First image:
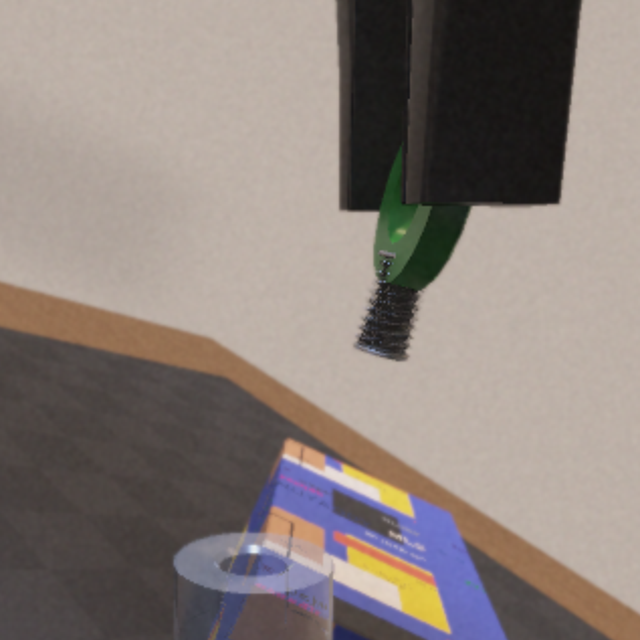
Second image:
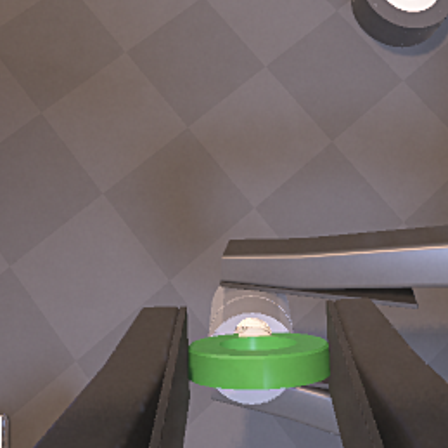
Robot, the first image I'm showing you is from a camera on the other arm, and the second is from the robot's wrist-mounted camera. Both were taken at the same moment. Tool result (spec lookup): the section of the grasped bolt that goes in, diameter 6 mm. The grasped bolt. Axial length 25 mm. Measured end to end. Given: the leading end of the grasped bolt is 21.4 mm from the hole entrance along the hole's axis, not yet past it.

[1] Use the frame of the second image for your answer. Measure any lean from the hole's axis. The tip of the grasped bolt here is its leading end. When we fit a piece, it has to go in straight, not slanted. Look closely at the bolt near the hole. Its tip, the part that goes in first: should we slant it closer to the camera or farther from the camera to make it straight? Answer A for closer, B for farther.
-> A
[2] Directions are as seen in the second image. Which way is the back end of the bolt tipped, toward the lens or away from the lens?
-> Toward the lens
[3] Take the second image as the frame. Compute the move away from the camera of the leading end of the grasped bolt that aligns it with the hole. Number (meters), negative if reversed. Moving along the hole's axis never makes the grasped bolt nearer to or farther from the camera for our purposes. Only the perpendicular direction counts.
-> 0.0126
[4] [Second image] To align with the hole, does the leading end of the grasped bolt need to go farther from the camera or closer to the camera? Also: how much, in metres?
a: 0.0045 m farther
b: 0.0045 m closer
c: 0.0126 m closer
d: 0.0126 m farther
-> d
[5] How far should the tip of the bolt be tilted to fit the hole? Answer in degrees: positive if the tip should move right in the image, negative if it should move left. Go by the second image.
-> +2°
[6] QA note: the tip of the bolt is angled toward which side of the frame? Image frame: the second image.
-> Left
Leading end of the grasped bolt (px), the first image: x=379, y=353
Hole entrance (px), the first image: x=253, y=560
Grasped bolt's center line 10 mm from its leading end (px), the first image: x=407, y=258
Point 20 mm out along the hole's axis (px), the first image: x=256, y=368
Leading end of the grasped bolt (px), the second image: x=252, y=337
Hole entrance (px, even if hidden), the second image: x=251, y=358
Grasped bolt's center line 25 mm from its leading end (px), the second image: x=262, y=372
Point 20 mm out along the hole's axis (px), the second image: x=253, y=416
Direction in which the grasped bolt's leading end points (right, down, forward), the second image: [-0.05, 0.24, 0.97]
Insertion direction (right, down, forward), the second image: [-0.02, 0.00, 1.00]
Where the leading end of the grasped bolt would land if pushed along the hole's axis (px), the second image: x=250, y=288
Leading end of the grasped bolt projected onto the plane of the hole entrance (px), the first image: x=373, y=556
